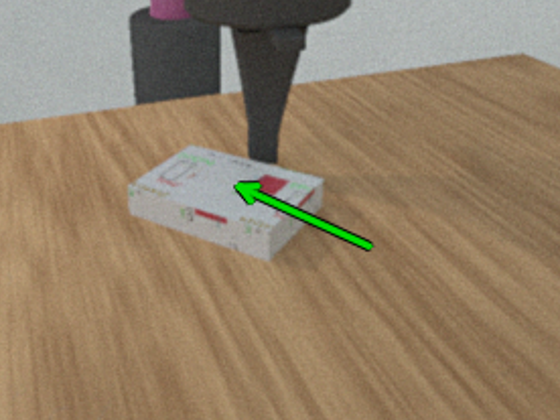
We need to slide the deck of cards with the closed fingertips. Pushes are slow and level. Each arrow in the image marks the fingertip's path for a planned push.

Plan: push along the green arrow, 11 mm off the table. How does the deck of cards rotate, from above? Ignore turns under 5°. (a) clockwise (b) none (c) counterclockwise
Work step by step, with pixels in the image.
The push goes from [369, 246] to [239, 186].
In the image, it goes mostly left.
The center of mass is at [225, 196].
The push's line passes above the center of mass.
Pushing left, above the center of mass, turns it counterclockwise.
Answer: c
